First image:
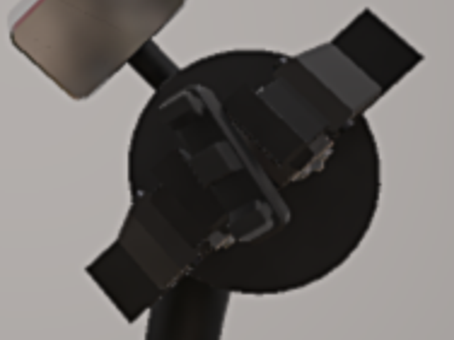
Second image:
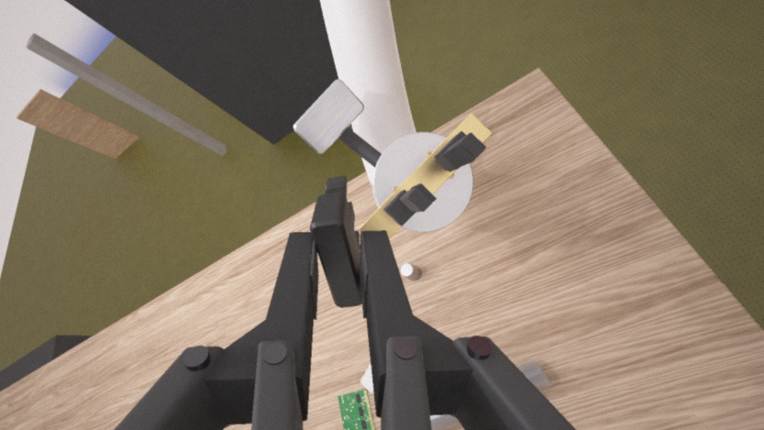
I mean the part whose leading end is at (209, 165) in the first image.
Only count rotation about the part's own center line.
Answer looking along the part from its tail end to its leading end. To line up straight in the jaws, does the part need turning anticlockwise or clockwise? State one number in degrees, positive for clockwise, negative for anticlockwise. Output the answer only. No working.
+12
